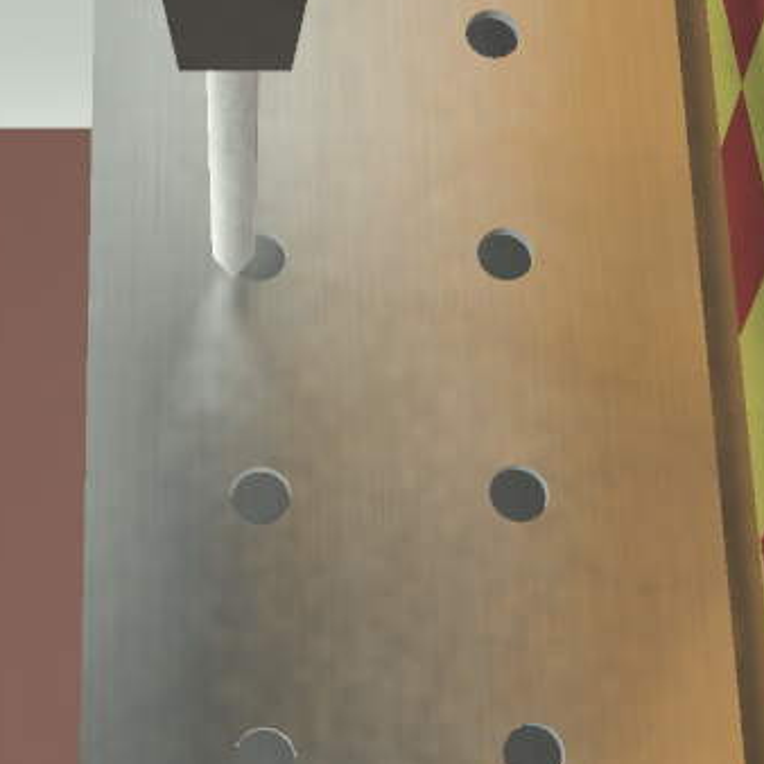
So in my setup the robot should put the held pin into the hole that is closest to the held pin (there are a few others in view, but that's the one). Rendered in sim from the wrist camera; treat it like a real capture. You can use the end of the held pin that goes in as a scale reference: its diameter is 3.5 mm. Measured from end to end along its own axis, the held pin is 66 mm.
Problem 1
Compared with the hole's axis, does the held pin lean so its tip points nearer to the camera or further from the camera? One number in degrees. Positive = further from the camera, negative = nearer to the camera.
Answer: 0

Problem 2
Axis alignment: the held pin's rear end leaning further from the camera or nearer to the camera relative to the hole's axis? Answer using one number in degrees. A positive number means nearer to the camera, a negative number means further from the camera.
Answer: 0

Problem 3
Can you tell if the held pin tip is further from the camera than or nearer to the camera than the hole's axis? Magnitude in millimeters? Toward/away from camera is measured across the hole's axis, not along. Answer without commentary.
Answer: 2 mm nearer

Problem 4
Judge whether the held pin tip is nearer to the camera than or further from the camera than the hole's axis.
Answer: nearer

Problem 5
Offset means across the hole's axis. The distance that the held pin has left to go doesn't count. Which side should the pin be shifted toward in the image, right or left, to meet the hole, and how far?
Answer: Right, 2 mm

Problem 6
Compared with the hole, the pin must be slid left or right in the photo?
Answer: Right
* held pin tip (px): [233, 273]
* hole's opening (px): [257, 254]
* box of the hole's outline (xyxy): [229, 228, 286, 281]
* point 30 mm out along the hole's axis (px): [261, 87]

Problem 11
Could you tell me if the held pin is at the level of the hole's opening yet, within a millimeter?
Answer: yes
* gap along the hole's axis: 0 mm
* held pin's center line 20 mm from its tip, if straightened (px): [232, 172]
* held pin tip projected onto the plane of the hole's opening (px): [233, 274]
